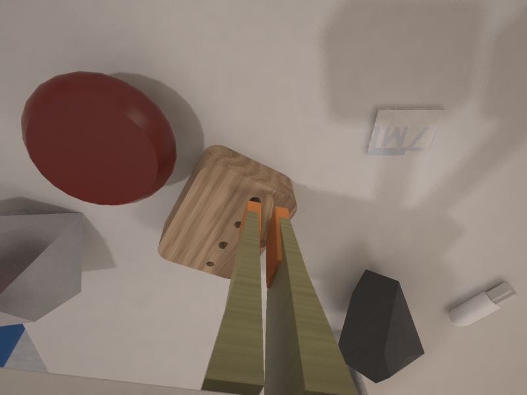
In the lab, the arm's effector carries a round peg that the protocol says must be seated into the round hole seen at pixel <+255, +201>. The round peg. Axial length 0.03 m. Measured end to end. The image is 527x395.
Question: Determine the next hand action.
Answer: Tilt the round peg's rear end 11° right, pivoting on its tip. Shift the round peg 7 mm left and 2 mm away from the camera. Then guide it straight in.
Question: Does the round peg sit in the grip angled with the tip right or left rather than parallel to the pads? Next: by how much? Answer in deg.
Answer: right, 6°
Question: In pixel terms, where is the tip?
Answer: [268, 197]
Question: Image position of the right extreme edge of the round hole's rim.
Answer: [260, 201]
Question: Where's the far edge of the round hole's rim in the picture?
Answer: [255, 206]
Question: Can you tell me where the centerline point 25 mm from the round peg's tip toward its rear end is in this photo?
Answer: [262, 234]
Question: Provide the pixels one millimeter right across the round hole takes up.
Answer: 2.1
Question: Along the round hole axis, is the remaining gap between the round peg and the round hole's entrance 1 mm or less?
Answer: yes
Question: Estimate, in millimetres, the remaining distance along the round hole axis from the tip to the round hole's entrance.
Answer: 0 mm
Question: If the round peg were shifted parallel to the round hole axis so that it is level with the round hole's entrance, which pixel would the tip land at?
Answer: [268, 196]
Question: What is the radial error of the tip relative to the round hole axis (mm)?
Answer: 7 mm
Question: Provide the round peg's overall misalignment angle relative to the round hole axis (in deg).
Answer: 11°
